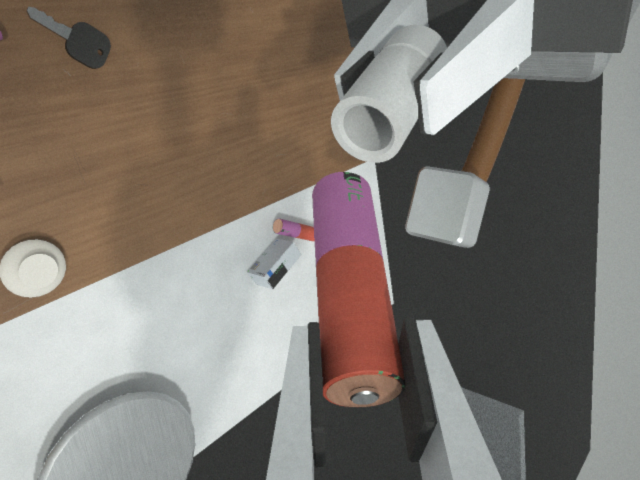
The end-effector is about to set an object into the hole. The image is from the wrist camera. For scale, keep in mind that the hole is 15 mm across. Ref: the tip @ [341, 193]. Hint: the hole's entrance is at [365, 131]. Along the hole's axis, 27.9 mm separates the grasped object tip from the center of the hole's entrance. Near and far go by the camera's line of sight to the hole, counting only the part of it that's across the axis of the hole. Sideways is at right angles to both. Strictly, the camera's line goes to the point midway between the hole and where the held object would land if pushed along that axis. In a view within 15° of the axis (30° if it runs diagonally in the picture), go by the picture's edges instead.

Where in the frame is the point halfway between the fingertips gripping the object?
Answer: [358, 344]

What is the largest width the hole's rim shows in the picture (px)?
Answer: 53 px

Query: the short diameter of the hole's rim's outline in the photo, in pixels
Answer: 41 px

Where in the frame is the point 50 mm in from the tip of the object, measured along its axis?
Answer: [364, 391]

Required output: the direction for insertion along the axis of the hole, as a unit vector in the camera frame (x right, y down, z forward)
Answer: [0.44, -0.69, 0.58]

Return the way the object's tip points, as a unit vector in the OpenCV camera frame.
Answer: [-0.05, -0.74, 0.67]

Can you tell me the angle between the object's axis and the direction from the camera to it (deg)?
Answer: 42.6°

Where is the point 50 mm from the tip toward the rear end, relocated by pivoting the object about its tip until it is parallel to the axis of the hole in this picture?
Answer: [227, 368]

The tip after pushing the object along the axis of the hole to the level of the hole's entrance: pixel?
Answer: [382, 130]

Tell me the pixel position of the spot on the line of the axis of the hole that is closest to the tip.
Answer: [323, 193]

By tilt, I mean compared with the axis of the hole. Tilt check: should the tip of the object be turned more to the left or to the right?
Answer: right

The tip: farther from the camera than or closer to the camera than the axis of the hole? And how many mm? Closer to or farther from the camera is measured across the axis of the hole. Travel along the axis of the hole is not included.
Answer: closer, 3.6 mm

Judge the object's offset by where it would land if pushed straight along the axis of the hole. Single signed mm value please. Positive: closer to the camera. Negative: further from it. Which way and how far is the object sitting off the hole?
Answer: 3.6

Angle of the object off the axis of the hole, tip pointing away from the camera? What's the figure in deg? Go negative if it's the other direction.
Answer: 13.9

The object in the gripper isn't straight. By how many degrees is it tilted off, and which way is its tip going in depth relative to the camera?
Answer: 13.9°, tip away from the camera

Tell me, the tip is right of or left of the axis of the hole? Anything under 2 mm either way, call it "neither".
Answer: right

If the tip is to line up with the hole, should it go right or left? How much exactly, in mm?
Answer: left, 3.8 mm
